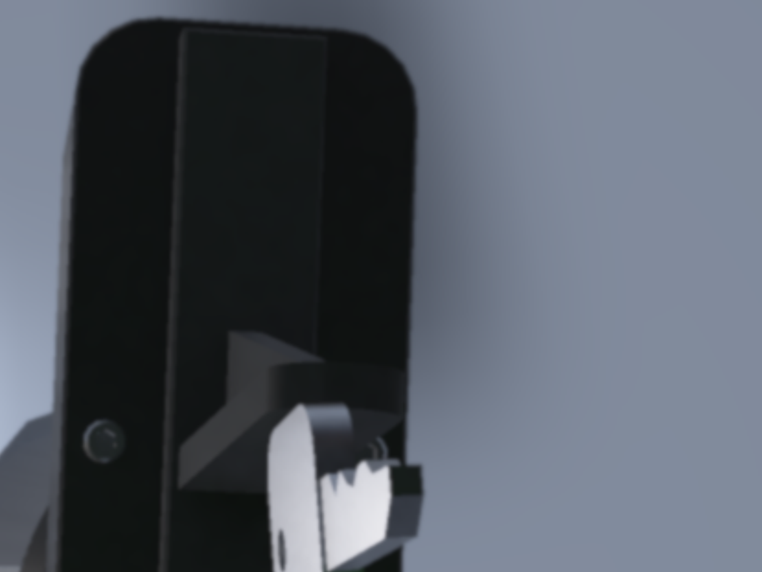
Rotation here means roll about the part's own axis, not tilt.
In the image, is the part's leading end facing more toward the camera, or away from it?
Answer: toward

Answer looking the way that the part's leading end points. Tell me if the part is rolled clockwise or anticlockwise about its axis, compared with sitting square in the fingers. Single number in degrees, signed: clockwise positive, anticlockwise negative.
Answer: 6
